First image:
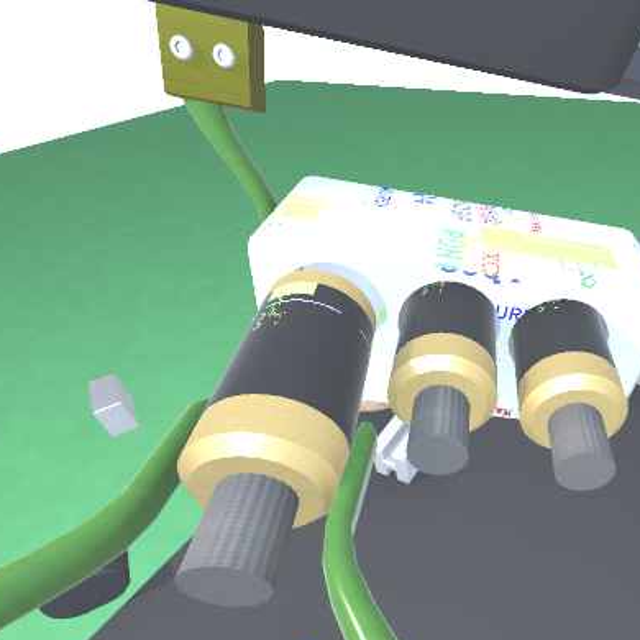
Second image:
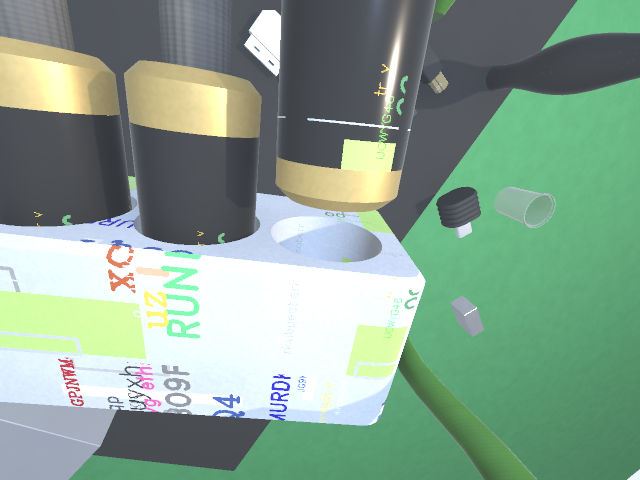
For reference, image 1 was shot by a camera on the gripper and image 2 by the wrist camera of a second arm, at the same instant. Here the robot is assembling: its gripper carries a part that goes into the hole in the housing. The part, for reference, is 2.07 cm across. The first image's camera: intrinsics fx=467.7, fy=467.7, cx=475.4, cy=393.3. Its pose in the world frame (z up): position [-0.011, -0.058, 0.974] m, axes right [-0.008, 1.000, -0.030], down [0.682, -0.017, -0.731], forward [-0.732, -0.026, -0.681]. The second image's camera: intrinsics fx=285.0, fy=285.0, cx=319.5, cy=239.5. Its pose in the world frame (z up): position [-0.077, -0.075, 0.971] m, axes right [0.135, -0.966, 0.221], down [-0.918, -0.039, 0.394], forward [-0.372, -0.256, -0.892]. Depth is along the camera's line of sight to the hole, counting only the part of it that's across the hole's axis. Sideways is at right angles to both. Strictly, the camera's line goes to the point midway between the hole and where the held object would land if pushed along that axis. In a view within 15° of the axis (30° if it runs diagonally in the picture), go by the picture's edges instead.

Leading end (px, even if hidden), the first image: (324, 311)
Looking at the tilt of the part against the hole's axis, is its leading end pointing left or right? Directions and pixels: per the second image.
Right
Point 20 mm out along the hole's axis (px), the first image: (309, 367)
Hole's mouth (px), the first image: (334, 310)
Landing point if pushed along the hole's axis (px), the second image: (326, 247)
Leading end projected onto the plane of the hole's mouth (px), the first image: (335, 287)
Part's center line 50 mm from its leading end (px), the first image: (239, 548)
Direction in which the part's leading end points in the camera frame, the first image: [-0.03, -0.69, 0.72]
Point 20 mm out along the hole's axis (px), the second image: (343, 133)
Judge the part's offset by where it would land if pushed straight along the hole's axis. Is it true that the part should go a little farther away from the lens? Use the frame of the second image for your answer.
Yes
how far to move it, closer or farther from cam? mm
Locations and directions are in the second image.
farther, 6 mm
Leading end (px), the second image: (334, 198)
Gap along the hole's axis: 10 mm
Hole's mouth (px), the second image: (326, 235)
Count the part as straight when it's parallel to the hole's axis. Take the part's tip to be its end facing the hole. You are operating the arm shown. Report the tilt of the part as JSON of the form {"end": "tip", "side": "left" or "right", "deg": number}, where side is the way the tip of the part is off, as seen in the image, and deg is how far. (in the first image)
{"end": "tip", "side": "left", "deg": 3}
